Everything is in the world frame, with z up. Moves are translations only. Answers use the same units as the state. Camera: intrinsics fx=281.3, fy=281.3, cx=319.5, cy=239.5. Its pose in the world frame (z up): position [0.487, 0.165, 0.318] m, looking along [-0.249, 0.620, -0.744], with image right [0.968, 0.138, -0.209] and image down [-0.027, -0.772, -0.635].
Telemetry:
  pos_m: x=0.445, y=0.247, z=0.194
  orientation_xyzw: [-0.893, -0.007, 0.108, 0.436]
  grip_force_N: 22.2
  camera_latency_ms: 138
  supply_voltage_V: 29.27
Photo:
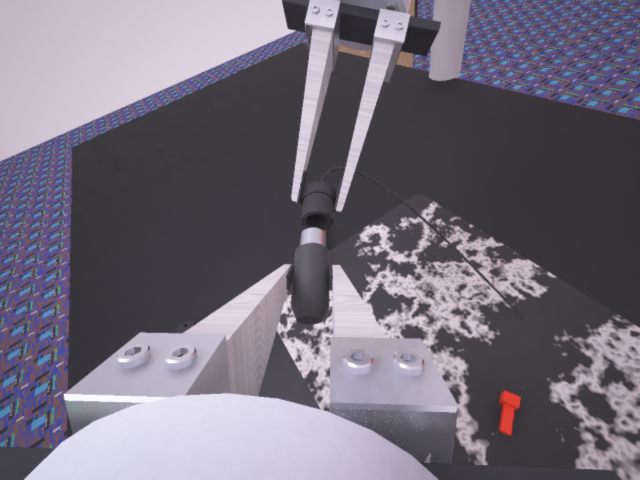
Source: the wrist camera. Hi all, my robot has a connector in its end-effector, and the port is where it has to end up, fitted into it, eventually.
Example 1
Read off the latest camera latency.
138 ms
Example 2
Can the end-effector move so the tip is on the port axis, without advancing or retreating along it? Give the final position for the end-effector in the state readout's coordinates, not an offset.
x=0.446, y=0.247, z=0.191
